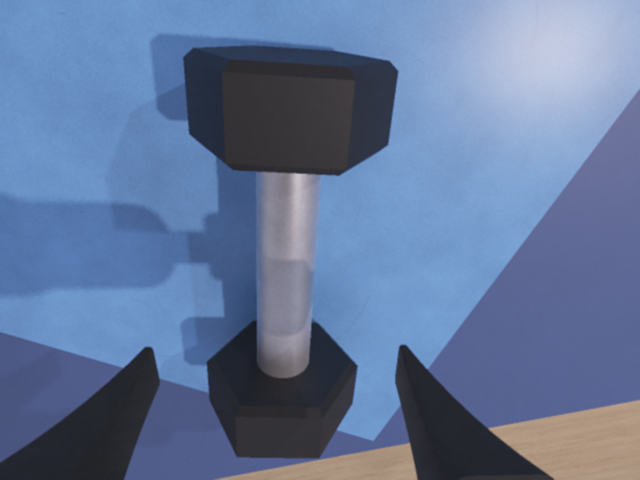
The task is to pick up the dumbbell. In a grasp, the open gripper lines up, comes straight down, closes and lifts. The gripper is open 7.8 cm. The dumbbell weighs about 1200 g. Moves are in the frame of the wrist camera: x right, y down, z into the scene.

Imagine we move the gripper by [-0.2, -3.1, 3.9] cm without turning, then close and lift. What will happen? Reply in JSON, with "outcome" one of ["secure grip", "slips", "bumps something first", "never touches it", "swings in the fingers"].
{"outcome": "secure grip"}

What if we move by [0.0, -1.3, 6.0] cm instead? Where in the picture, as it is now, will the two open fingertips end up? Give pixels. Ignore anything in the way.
[205, 298] and [373, 298]

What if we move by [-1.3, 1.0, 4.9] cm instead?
[169, 355] and [348, 353]

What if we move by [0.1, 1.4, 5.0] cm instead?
[202, 364] and [379, 362]
